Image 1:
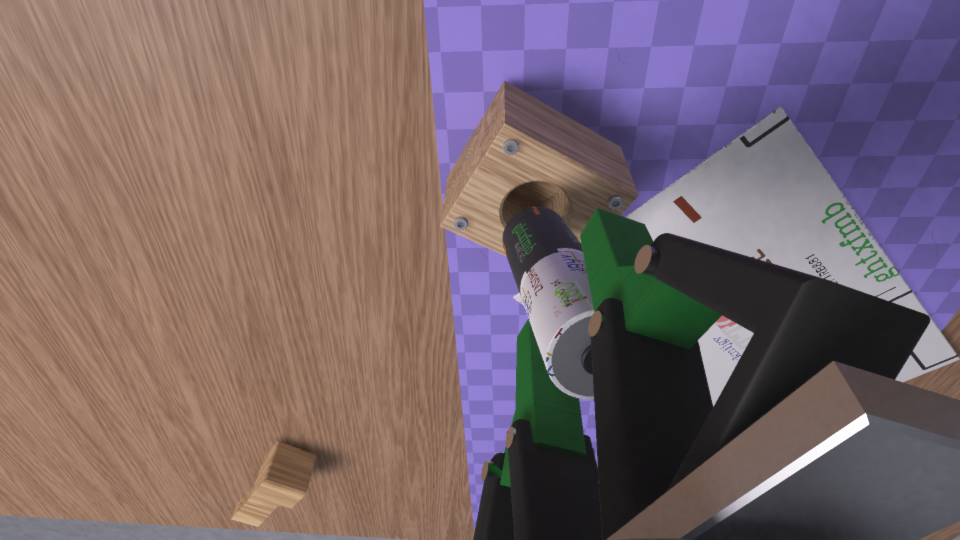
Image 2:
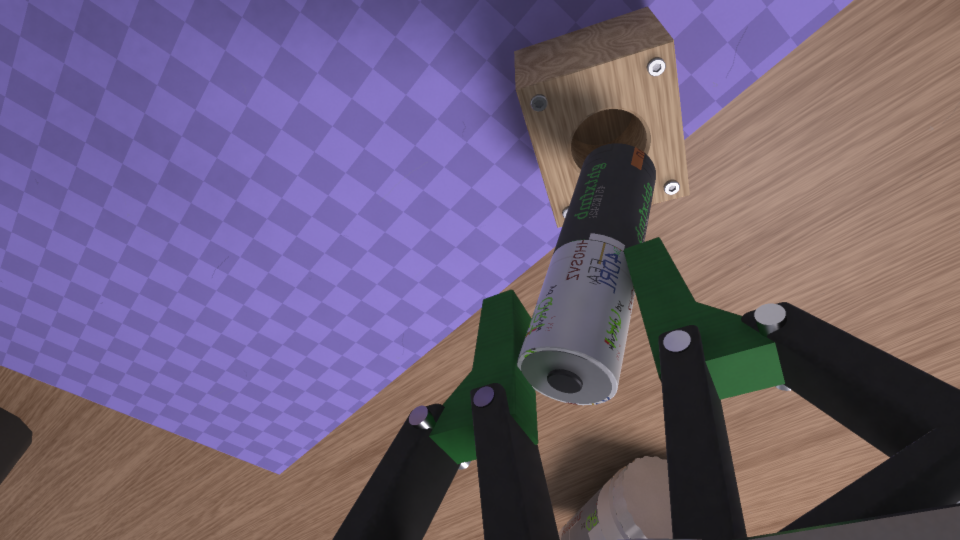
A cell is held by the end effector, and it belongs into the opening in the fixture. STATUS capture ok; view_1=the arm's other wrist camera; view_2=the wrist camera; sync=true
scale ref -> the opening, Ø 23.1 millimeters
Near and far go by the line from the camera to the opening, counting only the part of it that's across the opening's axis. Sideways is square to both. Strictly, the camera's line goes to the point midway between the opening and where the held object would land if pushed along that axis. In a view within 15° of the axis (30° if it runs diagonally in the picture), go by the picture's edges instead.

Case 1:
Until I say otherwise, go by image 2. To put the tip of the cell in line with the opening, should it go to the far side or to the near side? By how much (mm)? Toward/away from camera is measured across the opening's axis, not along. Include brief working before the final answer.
Image 2: leading end at (618, 173), opening at (609, 146)
Image 1: leading end at (534, 237), opening at (536, 212)
Let g be the gap along the axis, d the offset away from image 2's camera, and s the offset to the right in image 2
s ≈ 0.1 mm
In image 2 it looks 8.3 mm out along the axis: 0.48 g + 0.88 d = 8.3
In image 1 it looks 8.0 mm out along the axis: 0.57 g - 0.44 d + 0.7 s = 8.0
Solving: g = 14.9 mm, d = 1.3 mm
Answer: 1.3 mm to the near side
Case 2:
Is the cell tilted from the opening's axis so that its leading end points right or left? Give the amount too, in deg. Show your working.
Leading end at (618, 173)
50 mm back along its center line: (584, 305)
If it were straight, that would be at (656, 290)
The difference has a component of 73.4 px left
At about 4.61 px/mm, that's 73.4 / 4.61 = 15.9 mm
Its back end leans asin(15.9 / 50) = 19° that way, so its leading end points right
Answer: 19° right
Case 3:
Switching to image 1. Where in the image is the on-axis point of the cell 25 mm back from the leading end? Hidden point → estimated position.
(551, 268)
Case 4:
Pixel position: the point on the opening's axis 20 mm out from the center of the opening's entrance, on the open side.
(539, 248)
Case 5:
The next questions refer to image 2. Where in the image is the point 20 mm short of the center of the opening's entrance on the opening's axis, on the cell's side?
(619, 179)
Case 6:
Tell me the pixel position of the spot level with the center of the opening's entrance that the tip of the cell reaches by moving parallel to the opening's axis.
(610, 149)
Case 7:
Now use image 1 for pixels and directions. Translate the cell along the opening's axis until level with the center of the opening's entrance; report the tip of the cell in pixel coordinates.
(532, 211)
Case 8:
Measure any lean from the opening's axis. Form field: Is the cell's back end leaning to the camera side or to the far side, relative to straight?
The back end leans 16° to the camera side.
